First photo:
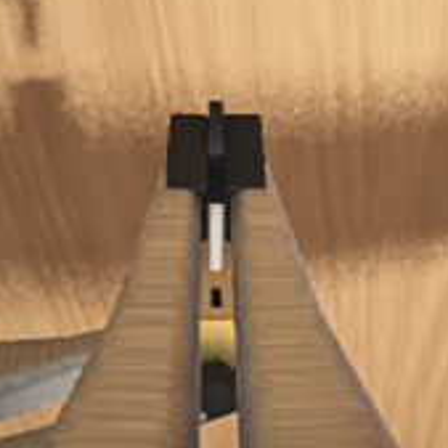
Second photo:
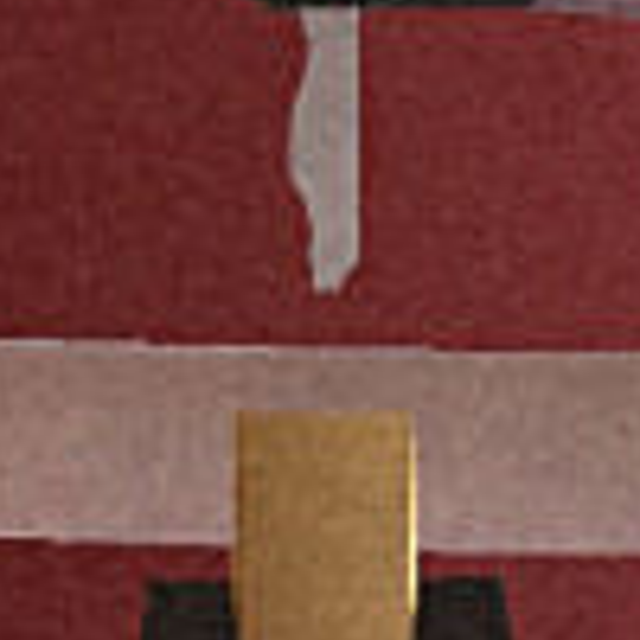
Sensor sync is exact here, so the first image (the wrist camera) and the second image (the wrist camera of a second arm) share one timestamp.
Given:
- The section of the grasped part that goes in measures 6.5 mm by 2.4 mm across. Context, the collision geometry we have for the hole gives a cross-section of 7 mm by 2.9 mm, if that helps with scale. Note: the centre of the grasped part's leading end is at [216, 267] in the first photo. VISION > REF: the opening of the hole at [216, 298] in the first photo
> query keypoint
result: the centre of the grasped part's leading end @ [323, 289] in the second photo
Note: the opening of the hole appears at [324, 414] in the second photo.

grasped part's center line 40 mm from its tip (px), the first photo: [215, 141]
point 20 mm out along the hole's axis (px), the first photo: [215, 243]
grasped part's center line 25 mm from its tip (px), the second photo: [323, 24]
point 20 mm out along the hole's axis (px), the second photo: [323, 198]
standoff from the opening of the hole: 11.6 mm
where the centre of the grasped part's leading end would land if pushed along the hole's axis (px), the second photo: [324, 414]
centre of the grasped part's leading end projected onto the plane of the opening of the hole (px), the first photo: [216, 298]
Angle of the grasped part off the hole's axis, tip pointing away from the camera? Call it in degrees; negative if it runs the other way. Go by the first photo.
0
